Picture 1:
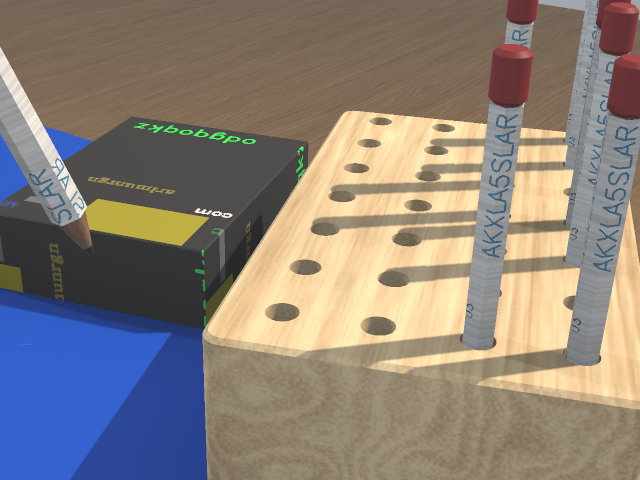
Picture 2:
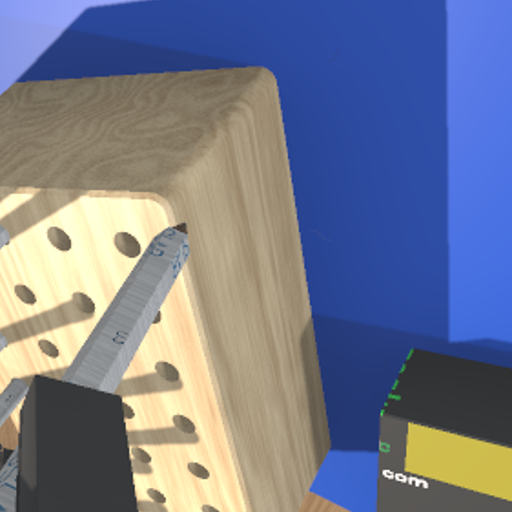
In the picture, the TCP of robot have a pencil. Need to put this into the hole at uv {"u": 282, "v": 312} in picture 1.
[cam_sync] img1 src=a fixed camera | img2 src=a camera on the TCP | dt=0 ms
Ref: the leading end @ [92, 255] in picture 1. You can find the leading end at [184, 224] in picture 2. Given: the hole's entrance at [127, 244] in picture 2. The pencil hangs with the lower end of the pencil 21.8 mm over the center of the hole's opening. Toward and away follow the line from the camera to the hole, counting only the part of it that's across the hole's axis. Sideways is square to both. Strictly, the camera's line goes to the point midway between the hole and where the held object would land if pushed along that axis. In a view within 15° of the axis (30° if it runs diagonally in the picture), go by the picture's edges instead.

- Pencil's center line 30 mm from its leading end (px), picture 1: [23, 132]
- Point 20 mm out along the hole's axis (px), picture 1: [282, 234]
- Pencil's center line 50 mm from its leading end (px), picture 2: [109, 349]
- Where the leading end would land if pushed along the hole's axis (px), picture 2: [231, 164]
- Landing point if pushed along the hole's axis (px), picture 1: [100, 345]

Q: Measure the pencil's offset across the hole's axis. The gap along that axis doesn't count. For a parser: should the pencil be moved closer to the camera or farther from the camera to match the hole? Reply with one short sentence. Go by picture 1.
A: It should be moved farther from the camera.

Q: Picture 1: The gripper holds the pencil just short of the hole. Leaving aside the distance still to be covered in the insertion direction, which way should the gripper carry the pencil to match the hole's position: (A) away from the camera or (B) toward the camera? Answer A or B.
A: A

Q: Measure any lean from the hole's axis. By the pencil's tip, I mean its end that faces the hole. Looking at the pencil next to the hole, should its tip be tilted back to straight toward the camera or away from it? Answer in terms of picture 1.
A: Its tip should be tilted back toward the camera.

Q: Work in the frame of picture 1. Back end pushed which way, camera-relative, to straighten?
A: Away from the camera.

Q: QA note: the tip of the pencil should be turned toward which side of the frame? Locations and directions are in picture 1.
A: Left

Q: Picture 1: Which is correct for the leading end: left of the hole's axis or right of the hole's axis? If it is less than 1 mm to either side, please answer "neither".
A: Left

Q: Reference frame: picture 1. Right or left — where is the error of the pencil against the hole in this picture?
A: Left

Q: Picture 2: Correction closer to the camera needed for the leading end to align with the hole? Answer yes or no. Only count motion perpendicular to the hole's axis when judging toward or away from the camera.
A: No

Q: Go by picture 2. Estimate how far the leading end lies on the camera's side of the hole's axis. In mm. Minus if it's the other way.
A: 40.8
